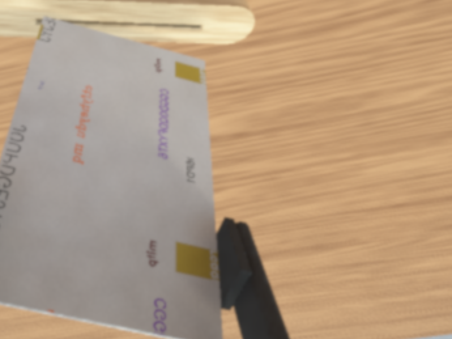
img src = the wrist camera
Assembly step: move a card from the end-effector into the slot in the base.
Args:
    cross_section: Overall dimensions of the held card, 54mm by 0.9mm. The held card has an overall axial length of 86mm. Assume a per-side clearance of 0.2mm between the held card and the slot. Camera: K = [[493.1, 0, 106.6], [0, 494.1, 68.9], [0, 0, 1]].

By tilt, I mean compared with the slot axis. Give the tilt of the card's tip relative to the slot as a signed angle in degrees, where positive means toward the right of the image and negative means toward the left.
+8.1°
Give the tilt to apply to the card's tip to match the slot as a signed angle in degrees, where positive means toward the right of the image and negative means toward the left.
-8.1°
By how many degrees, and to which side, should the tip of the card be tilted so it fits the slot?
8.1° to the left
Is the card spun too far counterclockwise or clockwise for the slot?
Clockwise
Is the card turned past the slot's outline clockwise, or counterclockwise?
clockwise
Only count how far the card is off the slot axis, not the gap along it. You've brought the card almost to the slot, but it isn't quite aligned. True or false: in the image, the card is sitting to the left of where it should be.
False
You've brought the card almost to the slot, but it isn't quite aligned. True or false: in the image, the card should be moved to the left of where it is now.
True
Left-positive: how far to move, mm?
1.1 mm
